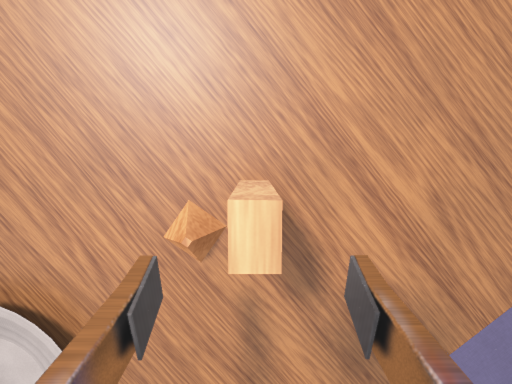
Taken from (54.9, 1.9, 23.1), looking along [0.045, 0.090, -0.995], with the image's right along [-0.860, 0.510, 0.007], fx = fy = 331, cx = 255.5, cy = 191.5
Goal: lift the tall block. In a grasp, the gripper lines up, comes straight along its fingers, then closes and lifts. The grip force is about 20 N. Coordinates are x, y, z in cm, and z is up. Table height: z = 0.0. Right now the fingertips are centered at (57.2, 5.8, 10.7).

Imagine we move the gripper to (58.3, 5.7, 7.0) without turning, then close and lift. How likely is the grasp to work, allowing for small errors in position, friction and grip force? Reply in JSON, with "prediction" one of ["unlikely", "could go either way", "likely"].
{"prediction": "could go either way"}

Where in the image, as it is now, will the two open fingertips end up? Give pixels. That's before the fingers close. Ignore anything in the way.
(162, 259) and (306, 258)

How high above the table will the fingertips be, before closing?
7.0 cm

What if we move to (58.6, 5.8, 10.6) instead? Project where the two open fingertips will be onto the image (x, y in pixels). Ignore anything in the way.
(132, 292) and (316, 291)

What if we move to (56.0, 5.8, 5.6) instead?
(207, 232) and (341, 232)

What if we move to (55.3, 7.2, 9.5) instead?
(223, 272) and (393, 271)

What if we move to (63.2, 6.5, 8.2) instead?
(76, 333) and (229, 332)

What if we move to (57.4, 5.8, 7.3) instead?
(177, 253) and (324, 253)

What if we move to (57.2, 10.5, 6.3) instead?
(231, 320) and (366, 320)

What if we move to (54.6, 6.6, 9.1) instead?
(233, 250) and (398, 249)
